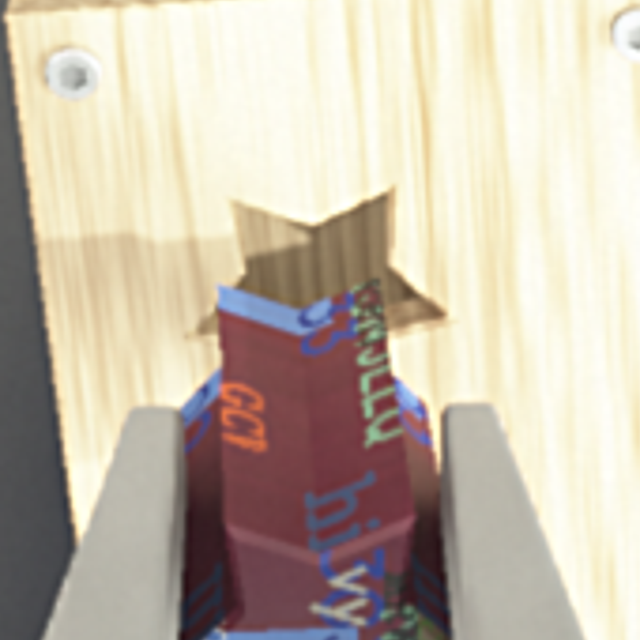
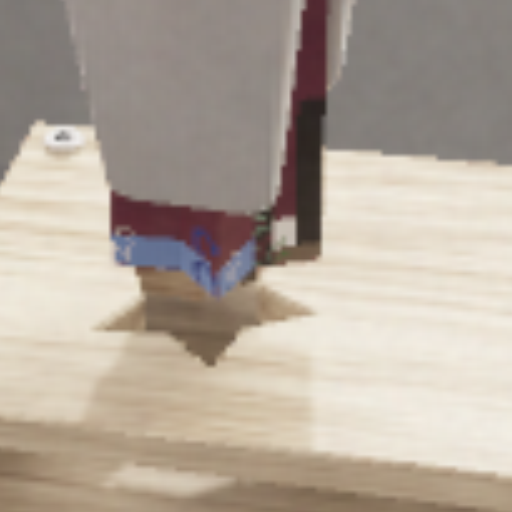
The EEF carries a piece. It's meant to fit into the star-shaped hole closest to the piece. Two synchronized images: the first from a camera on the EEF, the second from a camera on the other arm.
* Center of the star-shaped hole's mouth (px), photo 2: [202, 301]
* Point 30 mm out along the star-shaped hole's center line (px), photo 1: [321, 512]
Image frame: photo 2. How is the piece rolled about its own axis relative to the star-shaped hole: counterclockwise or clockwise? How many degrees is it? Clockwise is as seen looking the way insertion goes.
4° clockwise
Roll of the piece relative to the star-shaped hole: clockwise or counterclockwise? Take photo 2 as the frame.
Clockwise
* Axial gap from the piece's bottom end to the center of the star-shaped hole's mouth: 8.5 mm
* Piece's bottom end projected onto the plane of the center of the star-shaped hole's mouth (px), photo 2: [217, 312]
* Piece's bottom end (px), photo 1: [299, 370]
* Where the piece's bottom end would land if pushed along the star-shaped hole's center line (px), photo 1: [299, 314]
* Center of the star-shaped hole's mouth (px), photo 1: [317, 292]
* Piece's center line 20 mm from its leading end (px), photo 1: [312, 522]
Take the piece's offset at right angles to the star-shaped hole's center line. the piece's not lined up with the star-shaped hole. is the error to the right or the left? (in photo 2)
to the right
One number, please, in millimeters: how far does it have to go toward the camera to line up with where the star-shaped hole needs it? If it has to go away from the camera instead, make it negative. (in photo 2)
-2.3 mm
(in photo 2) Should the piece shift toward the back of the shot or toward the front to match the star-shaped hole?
Toward the back
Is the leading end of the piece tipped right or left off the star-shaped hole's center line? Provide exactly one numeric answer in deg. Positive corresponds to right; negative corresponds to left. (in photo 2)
-1
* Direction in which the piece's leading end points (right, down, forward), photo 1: [-0.05, -0.33, 0.94]
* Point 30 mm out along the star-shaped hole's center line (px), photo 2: [196, 64]
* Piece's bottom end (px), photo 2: [215, 248]
